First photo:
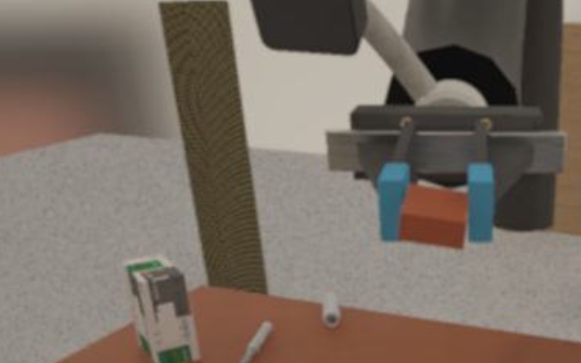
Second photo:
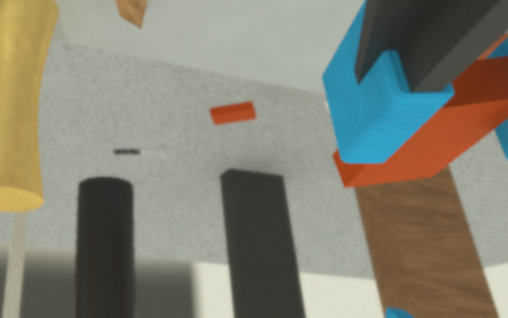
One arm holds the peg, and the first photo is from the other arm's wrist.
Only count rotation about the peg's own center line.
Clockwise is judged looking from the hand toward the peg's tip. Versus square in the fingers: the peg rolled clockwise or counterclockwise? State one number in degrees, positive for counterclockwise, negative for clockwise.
8
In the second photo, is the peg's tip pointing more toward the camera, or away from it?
away
